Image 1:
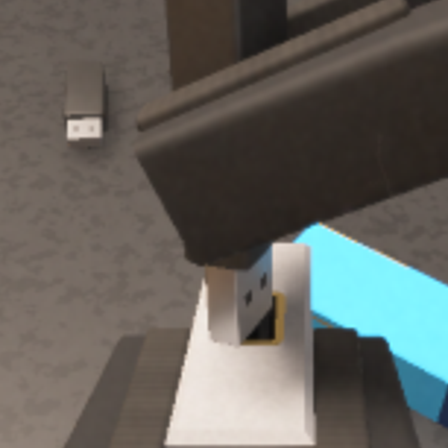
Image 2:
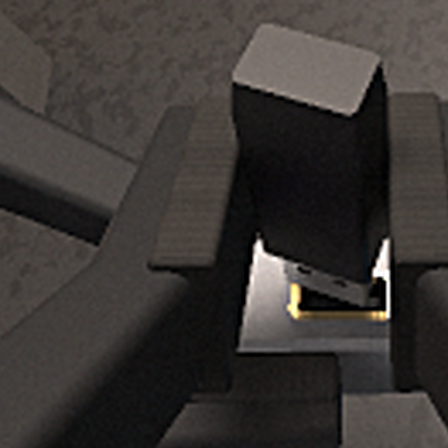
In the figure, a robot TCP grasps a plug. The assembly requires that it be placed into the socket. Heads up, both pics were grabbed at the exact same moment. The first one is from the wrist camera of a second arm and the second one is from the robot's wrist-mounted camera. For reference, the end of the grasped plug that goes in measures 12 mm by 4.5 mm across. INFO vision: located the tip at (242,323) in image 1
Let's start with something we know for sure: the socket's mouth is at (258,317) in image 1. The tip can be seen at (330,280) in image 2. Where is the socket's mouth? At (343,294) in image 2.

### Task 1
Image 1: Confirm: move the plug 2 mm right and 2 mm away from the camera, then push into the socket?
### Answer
No. Twist the plug 20.1° counterclockwise, as seen from its rear end. Then make that move, and guide it straight in.
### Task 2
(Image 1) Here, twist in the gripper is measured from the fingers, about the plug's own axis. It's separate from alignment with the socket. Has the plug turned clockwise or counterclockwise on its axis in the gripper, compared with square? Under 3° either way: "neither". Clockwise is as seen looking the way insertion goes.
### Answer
Clockwise
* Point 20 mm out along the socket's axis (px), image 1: (254,183)
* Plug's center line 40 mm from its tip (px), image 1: (230,24)
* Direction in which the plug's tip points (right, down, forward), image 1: [0.00, 0.88, 0.47]
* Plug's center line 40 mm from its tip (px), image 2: (312,123)
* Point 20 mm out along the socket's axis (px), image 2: (337,227)
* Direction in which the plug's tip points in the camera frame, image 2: [0.01, 0.61, 0.79]
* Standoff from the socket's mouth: 0 mm
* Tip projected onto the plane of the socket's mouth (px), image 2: (330,280)
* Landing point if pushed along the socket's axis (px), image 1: (242,324)
